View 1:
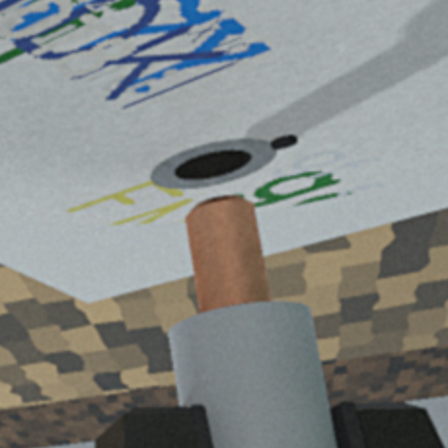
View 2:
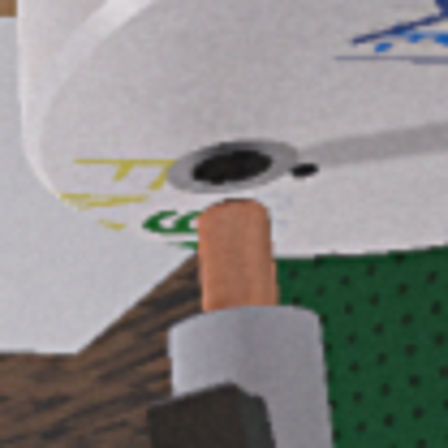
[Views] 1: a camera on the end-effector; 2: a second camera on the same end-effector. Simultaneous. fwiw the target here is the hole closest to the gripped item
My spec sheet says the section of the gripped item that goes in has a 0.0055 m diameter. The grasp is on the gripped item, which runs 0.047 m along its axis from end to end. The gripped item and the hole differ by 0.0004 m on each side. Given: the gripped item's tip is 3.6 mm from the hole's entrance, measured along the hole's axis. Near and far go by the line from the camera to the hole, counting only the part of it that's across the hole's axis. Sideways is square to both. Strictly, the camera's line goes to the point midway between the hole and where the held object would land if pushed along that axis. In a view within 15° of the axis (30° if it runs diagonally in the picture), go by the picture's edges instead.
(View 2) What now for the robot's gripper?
It's lined up and straight, so guide it straight in.
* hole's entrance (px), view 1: (212, 164)
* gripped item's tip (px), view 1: (217, 203)
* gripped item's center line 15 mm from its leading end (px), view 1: (245, 367)
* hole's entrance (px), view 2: (231, 167)
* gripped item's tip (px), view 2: (231, 207)
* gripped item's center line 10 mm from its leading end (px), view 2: (241, 317)
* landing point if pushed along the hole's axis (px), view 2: (228, 168)
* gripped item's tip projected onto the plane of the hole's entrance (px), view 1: (211, 166)
